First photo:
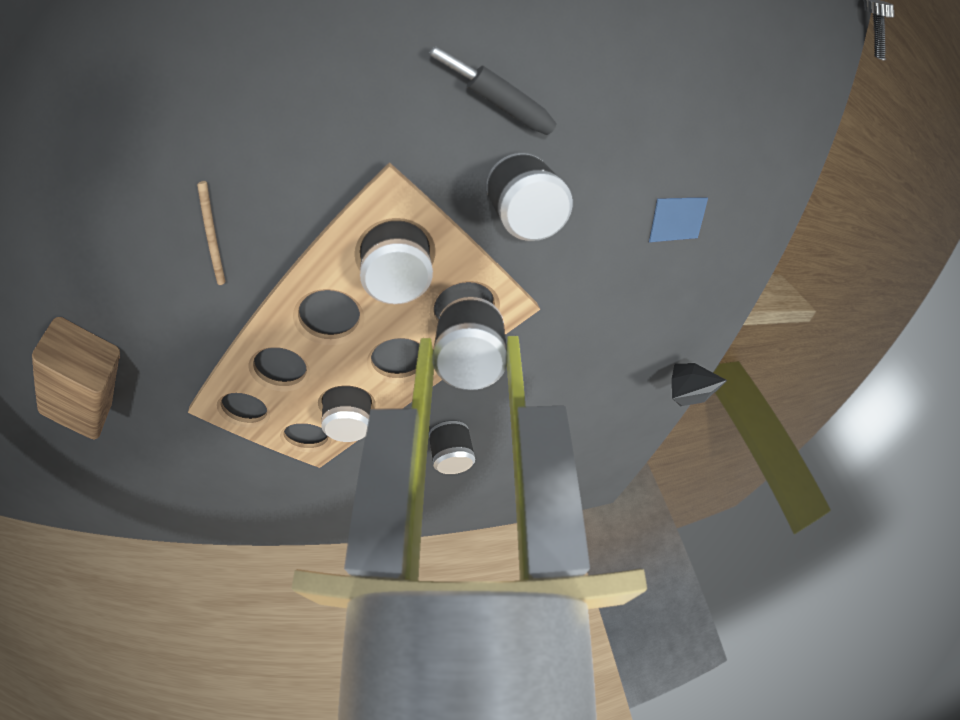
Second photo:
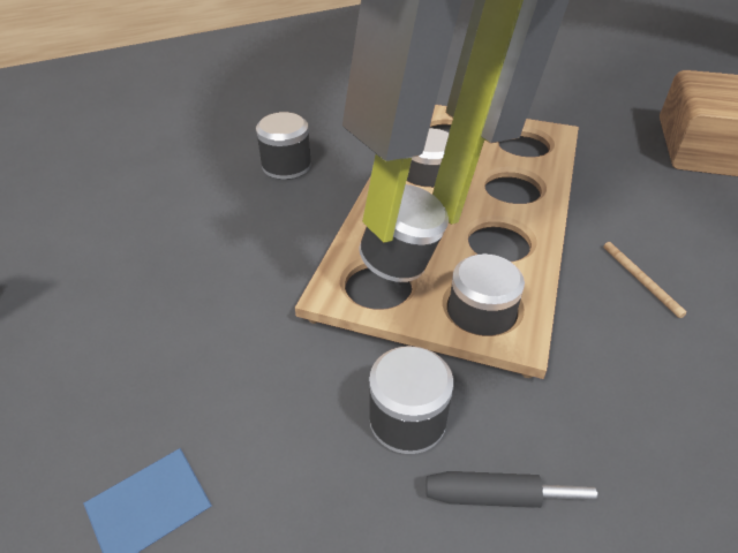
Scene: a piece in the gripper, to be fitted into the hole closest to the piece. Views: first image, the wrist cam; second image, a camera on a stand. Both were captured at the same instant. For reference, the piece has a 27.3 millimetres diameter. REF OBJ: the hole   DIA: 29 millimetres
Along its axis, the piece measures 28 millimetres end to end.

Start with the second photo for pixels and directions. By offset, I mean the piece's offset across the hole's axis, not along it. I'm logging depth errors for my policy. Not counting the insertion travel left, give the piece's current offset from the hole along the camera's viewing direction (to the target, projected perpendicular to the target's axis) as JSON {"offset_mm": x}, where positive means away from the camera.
{"offset_mm": -6.0}
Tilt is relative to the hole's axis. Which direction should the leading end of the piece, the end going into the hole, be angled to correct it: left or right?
right
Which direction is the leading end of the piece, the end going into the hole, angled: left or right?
left
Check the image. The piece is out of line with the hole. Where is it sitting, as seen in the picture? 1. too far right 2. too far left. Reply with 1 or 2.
1
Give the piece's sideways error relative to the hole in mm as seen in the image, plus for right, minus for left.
+5.0 mm
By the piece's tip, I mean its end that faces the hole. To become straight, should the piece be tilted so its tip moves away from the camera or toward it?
It should be tilted so its tip moves toward the camera.
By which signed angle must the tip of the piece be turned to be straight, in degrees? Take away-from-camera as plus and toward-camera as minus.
-3°
